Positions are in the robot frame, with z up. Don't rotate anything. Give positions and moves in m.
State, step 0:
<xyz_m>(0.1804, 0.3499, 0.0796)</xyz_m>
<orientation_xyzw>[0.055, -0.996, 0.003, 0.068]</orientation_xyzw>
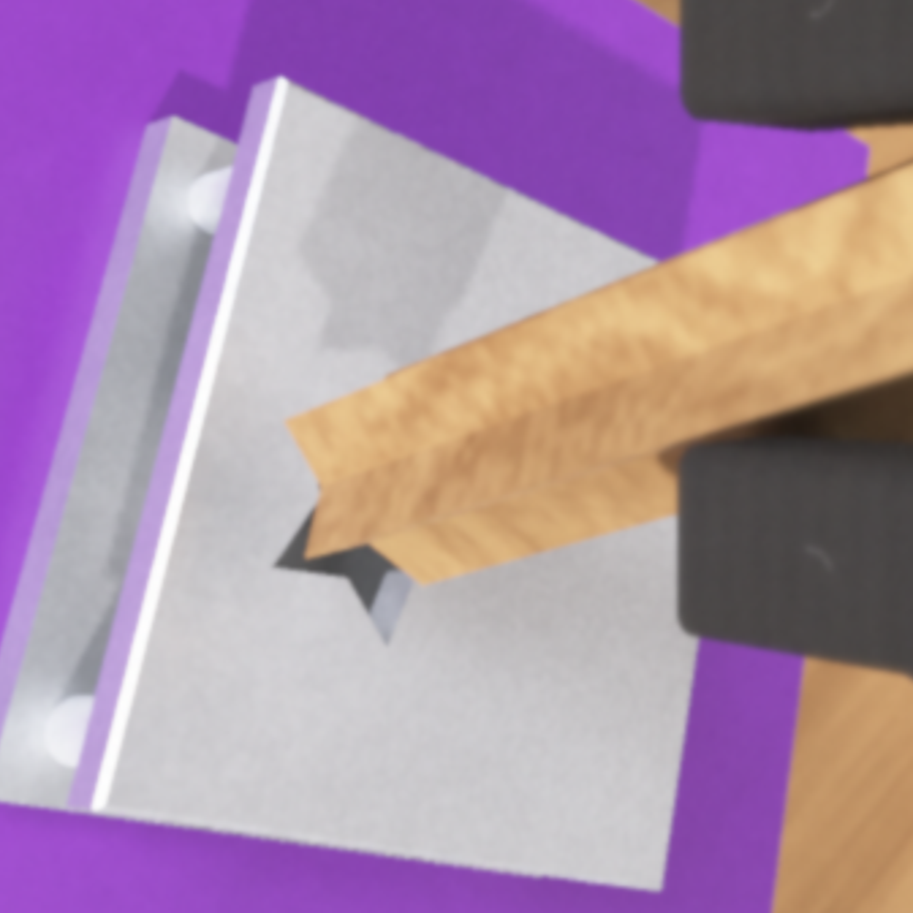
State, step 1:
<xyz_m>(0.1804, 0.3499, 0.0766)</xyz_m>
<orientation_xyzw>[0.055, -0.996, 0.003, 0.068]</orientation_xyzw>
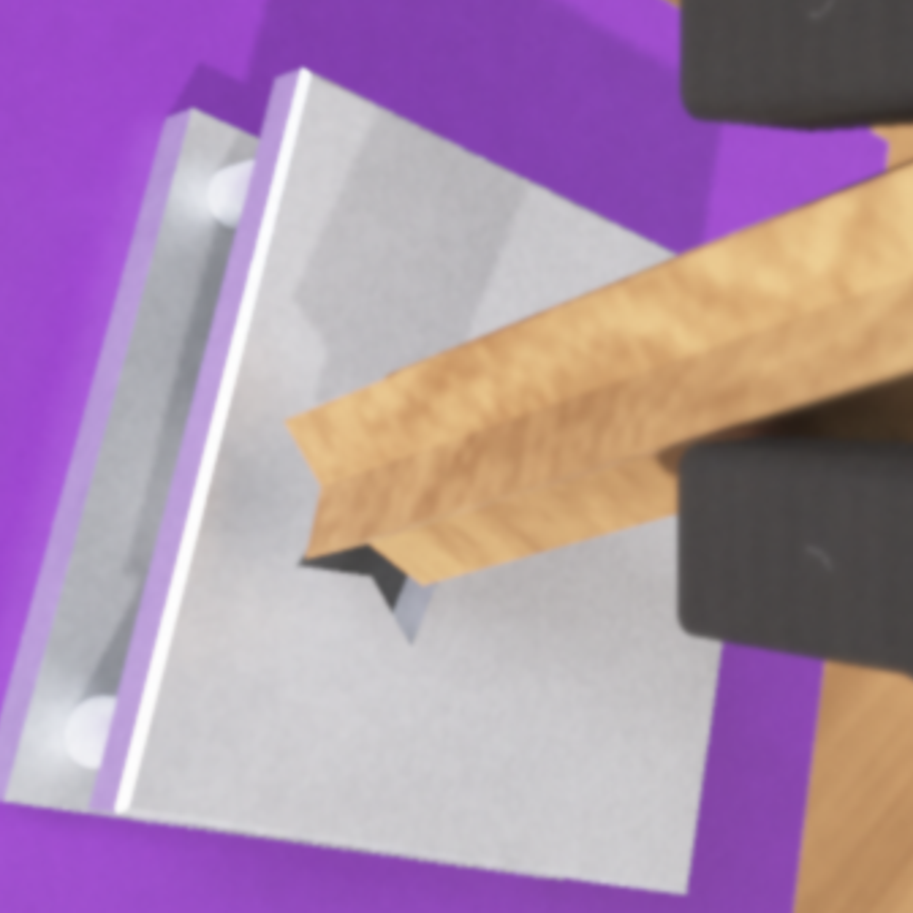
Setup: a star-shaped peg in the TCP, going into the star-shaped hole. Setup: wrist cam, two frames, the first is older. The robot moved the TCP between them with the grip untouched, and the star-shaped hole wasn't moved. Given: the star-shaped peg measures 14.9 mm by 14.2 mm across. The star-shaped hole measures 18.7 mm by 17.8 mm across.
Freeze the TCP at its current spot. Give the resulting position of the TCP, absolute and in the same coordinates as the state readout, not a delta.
(0.1804, 0.3499, 0.0766)
